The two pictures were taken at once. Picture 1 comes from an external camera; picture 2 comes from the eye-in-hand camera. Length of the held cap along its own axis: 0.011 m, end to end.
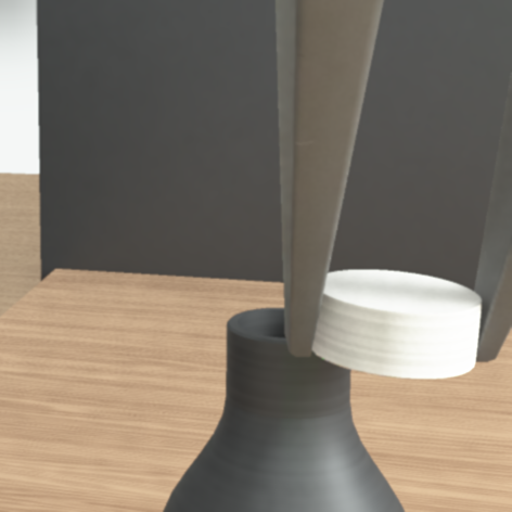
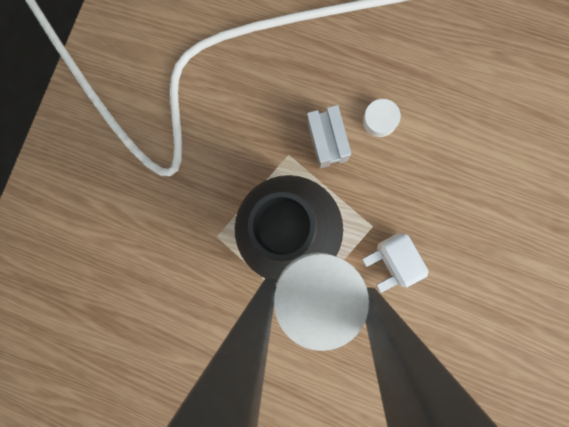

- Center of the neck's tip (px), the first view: (288,323)
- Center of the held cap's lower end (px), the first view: (390,353)
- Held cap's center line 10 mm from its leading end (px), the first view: (395,297)
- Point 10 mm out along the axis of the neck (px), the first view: (289,271)
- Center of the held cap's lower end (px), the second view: (318,295)
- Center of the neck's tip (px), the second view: (281,225)
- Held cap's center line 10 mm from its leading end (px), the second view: (321,301)
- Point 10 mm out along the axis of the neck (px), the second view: (279,224)
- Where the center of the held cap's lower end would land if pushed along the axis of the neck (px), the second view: (317,295)
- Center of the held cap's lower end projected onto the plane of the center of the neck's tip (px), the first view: (390,358)
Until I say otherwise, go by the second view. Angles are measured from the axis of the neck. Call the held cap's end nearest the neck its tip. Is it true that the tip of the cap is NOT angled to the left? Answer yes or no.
no
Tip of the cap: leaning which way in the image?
Left
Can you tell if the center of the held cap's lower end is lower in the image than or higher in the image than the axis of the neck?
Lower
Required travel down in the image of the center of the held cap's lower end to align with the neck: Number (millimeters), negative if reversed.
-22.4
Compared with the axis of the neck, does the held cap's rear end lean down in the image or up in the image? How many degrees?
Down, 1 degree
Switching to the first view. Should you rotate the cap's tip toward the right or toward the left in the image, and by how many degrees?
Toward the right, 3°
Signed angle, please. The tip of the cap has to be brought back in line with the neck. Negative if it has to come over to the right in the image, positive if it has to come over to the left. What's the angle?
-3°
